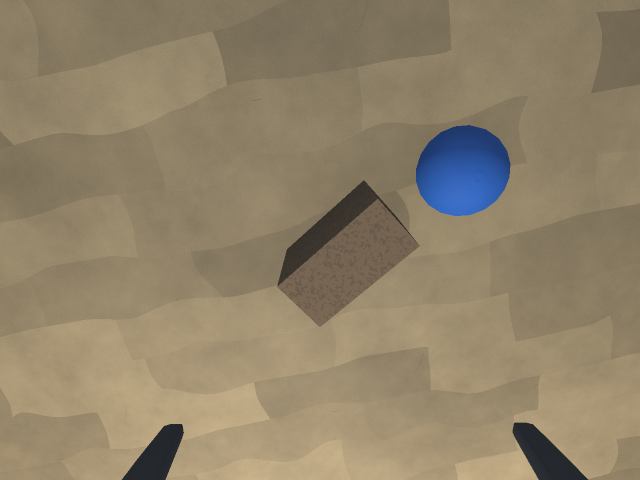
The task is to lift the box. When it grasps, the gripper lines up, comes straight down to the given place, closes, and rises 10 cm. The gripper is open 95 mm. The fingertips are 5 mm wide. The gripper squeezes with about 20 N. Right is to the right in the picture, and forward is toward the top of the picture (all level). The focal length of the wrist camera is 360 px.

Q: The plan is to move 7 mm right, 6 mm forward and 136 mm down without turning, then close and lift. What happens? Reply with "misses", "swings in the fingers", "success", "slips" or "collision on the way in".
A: success

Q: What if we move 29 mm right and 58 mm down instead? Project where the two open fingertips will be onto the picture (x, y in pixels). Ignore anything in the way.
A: (295, 322) and (510, 321)

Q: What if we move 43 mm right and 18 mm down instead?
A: (331, 385) and (615, 384)

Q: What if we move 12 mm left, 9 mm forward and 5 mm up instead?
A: (126, 418) and (482, 416)

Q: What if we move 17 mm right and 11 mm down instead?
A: (250, 400) and (550, 399)

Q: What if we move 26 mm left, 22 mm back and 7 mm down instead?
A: (118, 464) and (409, 463)
